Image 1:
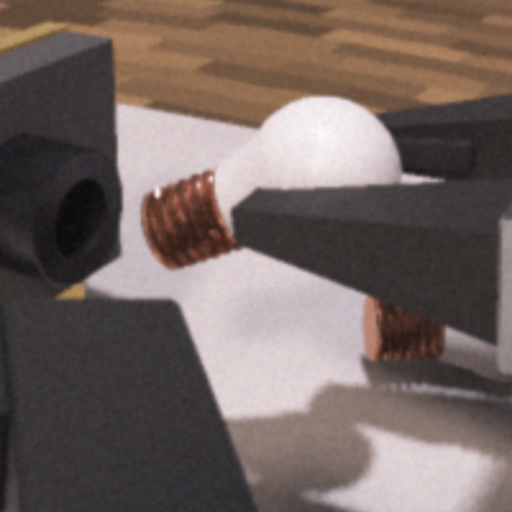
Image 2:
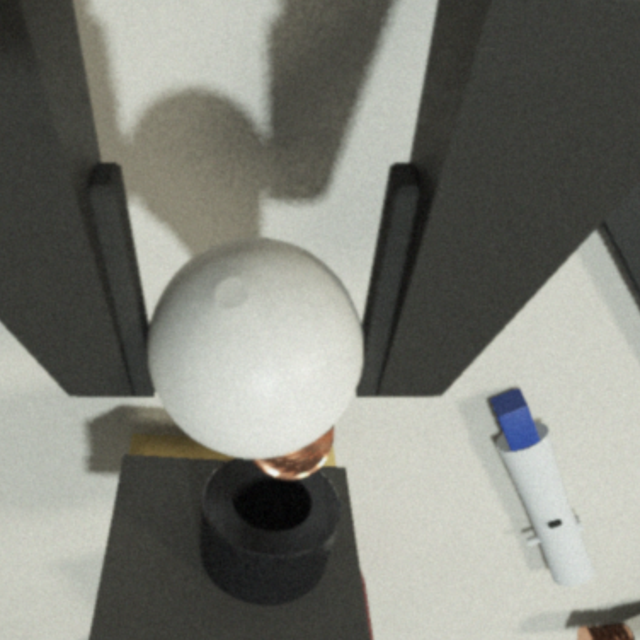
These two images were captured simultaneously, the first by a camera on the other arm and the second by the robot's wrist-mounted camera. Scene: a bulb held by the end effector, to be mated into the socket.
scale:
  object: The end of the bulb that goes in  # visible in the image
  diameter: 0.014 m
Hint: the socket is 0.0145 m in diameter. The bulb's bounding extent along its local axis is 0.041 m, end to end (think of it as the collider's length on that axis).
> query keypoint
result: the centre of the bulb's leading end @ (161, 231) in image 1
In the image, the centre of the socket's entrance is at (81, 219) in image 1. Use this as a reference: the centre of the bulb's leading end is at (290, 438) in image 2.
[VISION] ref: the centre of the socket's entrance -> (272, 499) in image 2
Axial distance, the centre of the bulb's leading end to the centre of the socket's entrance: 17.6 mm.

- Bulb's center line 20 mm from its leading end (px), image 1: (270, 194)
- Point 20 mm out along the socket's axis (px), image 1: (176, 247)
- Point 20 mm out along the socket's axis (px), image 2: (285, 415)
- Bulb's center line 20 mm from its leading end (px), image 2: (268, 385)
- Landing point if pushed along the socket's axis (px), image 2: (277, 511)
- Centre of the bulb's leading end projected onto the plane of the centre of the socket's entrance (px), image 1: (77, 207)

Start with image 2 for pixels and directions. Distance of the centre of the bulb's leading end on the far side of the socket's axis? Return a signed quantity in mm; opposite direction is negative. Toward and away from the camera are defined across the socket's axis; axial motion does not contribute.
-2.5

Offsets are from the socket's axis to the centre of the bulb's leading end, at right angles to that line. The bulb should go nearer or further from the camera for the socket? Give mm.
Further, 2.5 mm.

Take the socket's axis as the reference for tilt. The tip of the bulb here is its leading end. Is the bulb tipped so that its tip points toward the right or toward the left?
Its tip points toward the right.

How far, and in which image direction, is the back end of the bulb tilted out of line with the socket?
11° to the left

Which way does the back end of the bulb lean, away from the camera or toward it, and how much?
Toward the camera, 29 degrees.

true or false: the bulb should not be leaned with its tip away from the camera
true

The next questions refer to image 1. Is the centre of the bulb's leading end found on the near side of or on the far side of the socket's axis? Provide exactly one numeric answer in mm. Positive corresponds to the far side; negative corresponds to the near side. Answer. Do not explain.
-2.1

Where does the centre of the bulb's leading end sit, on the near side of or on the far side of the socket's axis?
Near side
